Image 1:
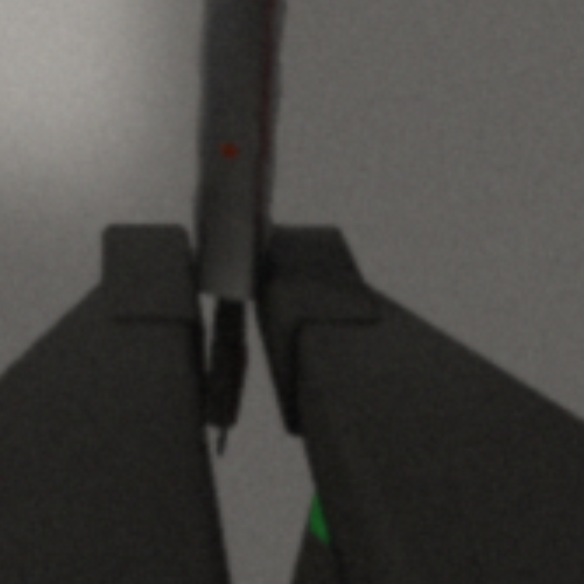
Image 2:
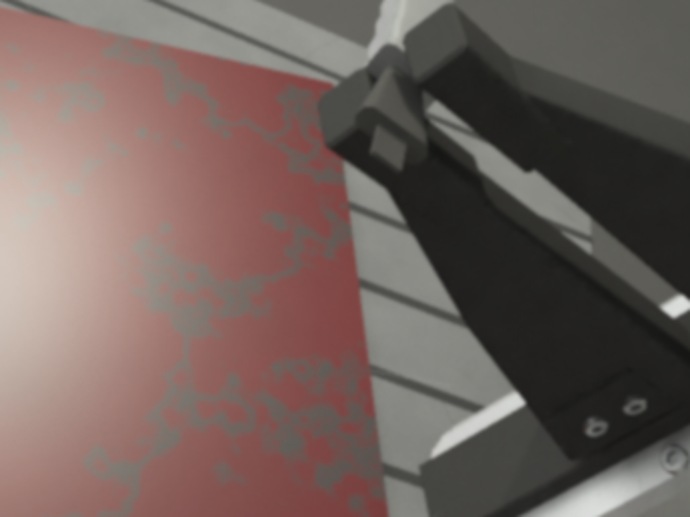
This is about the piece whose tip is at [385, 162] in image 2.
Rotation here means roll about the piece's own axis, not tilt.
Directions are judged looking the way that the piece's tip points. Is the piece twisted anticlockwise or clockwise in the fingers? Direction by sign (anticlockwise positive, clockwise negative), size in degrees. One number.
-13

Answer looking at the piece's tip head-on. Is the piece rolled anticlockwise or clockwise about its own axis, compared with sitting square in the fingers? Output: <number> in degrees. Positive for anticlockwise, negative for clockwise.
+13

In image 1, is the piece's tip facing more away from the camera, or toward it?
Away

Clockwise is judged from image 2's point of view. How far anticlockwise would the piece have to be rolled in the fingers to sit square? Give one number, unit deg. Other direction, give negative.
-13
